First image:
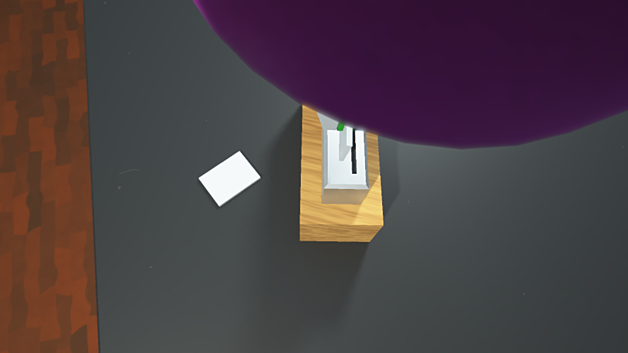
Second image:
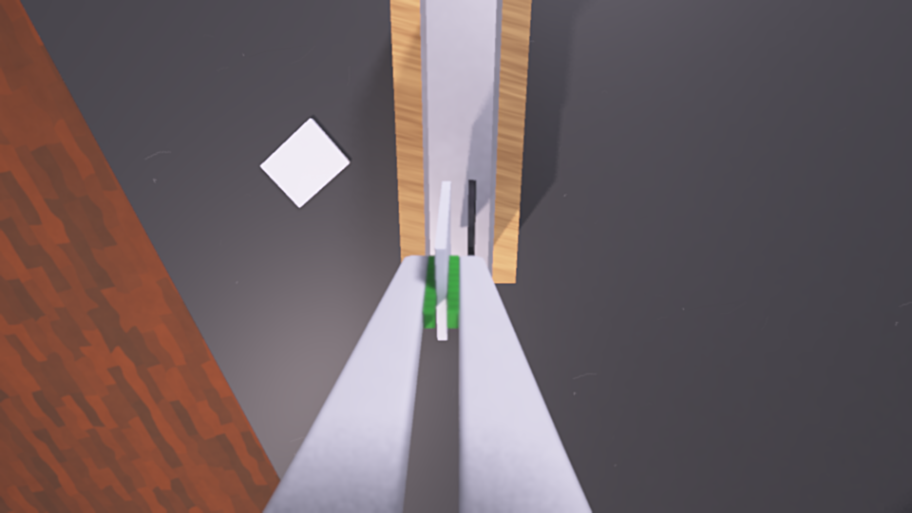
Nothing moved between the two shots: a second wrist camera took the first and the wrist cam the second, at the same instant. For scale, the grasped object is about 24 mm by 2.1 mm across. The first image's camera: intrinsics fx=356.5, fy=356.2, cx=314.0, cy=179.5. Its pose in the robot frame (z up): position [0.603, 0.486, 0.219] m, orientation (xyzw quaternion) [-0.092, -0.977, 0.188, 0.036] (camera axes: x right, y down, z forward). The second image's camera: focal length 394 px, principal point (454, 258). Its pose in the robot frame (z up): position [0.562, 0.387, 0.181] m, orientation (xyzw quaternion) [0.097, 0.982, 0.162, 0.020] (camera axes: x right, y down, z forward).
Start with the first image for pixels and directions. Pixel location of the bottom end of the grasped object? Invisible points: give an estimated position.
(341, 135)
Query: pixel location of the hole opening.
(353, 150)
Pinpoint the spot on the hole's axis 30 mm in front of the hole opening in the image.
(363, 117)
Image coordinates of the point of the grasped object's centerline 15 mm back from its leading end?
(344, 126)
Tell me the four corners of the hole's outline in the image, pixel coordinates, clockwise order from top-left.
(350, 128), (355, 128), (356, 173), (351, 173)
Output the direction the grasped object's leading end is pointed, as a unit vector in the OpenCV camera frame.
[-0.02, 0.13, 0.99]
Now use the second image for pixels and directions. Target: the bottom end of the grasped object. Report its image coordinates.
(447, 222)
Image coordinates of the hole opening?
(471, 220)
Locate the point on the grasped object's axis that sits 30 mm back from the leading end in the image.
(441, 292)
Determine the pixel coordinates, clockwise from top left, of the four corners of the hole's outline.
(468, 179), (476, 179), (474, 259), (467, 259)
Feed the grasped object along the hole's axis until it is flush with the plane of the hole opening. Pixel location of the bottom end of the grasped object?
(448, 213)
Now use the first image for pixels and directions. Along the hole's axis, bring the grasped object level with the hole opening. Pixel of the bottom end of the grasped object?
(338, 146)
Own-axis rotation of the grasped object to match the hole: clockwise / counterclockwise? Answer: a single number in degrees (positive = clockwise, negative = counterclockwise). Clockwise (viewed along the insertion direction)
0.0
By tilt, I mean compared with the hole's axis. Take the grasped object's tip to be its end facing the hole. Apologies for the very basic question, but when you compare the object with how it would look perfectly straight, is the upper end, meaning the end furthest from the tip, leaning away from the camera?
No
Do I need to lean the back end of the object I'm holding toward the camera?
No.
